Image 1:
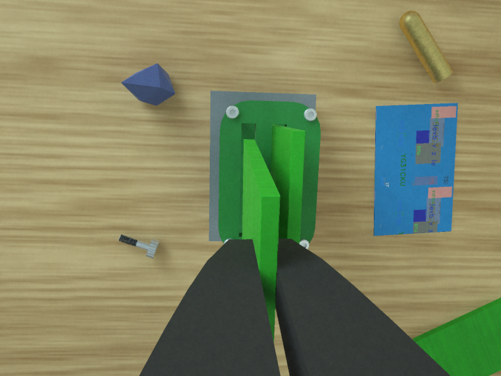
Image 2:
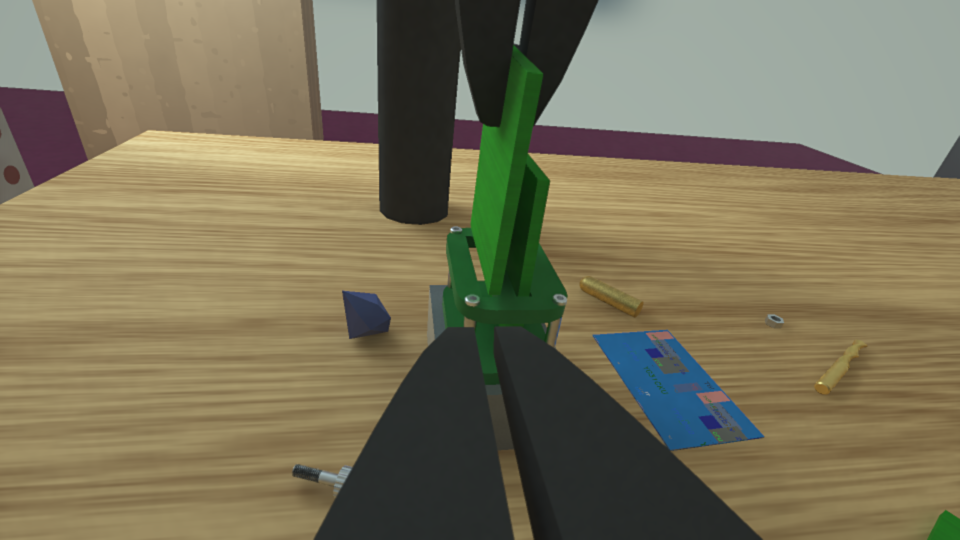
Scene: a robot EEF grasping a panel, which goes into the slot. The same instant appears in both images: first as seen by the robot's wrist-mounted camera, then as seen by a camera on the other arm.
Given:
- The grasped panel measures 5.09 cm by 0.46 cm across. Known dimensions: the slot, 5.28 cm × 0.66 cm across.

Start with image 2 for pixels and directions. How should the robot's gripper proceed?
Swing the panel's rear end 6° farther from the camera, pivoting on its leading end. Move the panel 1.2 mm left and 5.3 mm farther from the camera. Then slide it straight in.
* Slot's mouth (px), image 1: x=247, y=181
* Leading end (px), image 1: x=247, y=195
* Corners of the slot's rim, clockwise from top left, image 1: x=241, y=122, x=256, y=123, x=252, y=237, x=238, y=236
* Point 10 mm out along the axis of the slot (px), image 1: x=248, y=185
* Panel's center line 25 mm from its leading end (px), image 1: x=252, y=215
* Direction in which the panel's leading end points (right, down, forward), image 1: [-0.08, -0.28, 0.96]
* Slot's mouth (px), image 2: x=480, y=263
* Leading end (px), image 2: x=483, y=256
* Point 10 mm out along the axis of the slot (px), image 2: x=482, y=242
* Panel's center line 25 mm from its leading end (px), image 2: x=491, y=204
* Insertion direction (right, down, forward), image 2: [-0.10, 0.86, 0.50]
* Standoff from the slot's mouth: 6.2 mm
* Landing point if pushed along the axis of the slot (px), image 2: x=482, y=269
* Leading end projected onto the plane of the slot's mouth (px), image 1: x=247, y=193

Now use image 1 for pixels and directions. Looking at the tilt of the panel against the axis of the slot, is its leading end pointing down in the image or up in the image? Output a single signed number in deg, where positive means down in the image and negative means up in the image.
-6

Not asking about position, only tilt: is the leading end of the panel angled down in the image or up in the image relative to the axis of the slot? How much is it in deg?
6° up
